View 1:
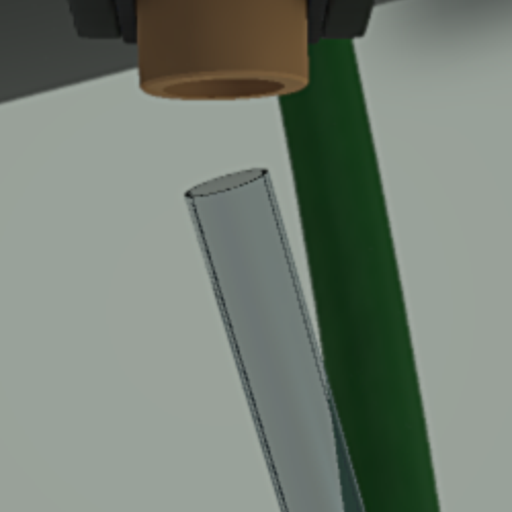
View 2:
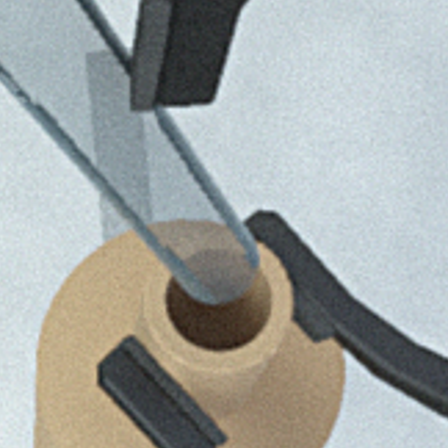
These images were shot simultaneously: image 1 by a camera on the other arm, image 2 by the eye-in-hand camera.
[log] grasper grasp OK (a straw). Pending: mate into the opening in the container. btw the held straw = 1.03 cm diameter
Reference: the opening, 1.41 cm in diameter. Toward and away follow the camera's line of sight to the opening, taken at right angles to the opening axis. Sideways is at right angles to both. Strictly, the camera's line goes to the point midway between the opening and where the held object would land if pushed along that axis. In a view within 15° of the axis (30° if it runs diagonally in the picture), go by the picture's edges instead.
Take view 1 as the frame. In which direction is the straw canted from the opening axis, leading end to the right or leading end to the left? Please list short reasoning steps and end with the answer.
Leading end at x=226, y=182
30 mm back along its center line: x=293, y=411
If it were straight, that would be at x=234, y=436
The difference has a component of 61.7 px to the right
At about 8.21 px/mm, that's 61.7 / 8.21 = 7.5 mm
Its tail end leans asin(7.5 / 30) = 14° that way, so its leading end points to the left
Answer: left

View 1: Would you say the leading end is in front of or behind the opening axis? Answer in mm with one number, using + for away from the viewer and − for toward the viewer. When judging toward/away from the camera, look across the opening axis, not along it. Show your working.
View 1: leading end at x=226, y=182, opening at x=223, y=88
View 2: leading end at x=218, y=263, opening at x=218, y=300
Let g be the gap along the axis, d the offset away from view 1's camera, and s the offset to the right in view 1
s ≈ -0.1 mm
In view 1 it looks 10.8 mm out along the axis: 0.99 g + 0.15 d = 10.8
In view 2 it looks -1.8 mm across the axis (right is positive): -0.93 d - 0.36 s = -1.8
Solving: g = 10.6 mm, d = 2.0 mm
Answer: 2.0

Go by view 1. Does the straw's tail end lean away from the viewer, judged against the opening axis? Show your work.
If it were straight, the straw would be seen about 86° from end-on
It's seen about 100° from end-on
Its tail end leans 100 - 86 = 14° away from the viewer, so its leading end points toward the viewer
Answer: yes
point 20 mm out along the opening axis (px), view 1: x=229, y=261
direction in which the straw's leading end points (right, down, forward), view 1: [-0.28, -0.92, -0.27]
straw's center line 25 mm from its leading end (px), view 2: x=166, y=196
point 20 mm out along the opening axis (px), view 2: x=240, y=249
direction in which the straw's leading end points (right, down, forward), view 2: [0.34, 0.13, 0.93]
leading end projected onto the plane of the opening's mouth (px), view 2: x=208, y=289
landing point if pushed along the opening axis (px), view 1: x=223, y=91

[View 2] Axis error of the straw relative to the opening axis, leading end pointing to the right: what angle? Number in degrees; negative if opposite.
18

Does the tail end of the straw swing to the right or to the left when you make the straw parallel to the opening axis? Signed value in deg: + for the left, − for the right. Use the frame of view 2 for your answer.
-18
